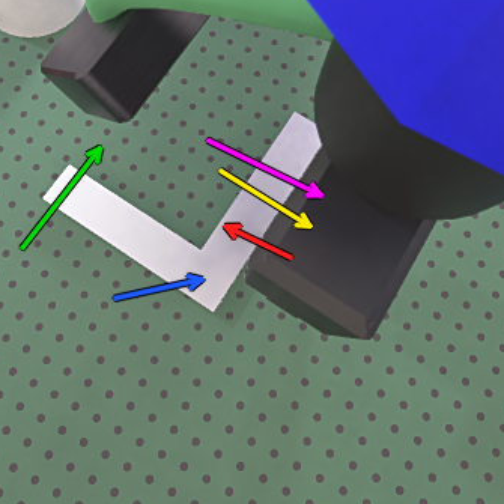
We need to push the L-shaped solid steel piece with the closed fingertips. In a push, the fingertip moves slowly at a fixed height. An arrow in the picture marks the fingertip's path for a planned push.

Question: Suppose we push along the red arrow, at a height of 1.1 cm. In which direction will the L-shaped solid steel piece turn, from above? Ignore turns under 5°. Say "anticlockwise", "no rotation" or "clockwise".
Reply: no rotation
